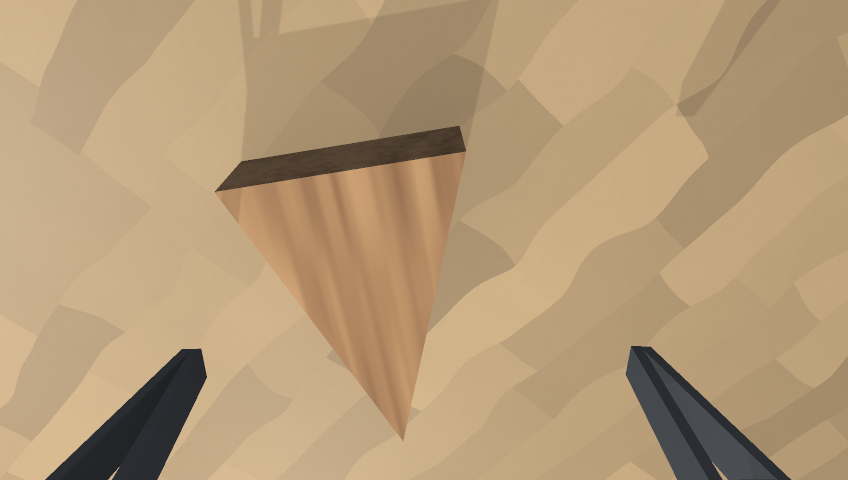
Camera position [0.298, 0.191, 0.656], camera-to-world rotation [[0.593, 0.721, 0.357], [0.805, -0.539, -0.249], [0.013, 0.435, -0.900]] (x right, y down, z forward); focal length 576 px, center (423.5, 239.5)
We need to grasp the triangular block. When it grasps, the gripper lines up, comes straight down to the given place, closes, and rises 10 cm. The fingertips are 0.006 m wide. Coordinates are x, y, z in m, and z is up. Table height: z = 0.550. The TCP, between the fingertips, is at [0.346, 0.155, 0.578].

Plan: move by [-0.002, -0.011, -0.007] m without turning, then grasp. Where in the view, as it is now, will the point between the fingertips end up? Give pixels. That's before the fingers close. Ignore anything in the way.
[359, 361]

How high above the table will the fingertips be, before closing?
0.021 m

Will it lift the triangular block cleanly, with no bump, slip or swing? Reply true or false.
false

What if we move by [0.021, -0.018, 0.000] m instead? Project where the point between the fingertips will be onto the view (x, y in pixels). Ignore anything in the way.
[405, 479]

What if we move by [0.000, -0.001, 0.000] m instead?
[413, 363]

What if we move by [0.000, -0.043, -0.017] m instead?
[253, 411]

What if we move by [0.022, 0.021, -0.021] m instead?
[562, 316]
